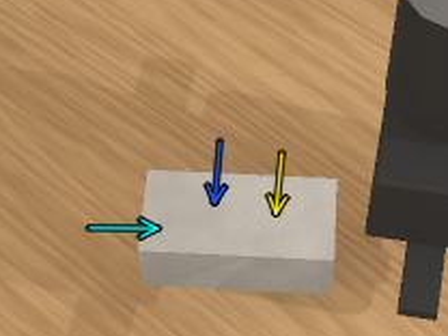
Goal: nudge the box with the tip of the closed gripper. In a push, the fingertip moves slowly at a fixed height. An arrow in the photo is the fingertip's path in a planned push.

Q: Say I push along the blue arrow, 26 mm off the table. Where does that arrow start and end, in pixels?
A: From (220, 140) to (214, 203)

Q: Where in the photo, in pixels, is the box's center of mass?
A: (239, 232)

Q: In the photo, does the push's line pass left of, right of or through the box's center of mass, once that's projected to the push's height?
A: Left of it

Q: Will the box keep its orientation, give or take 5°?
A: No.
